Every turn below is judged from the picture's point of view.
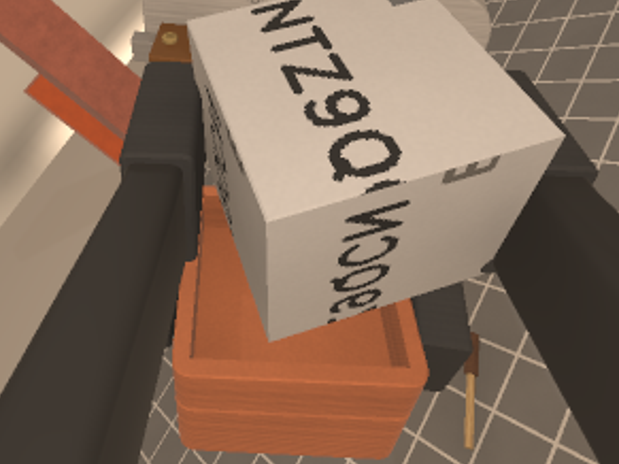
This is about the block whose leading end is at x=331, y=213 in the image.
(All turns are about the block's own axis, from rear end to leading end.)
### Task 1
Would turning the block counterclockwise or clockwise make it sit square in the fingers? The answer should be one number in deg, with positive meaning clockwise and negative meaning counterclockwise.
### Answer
18
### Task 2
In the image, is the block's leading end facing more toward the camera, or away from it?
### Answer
Away
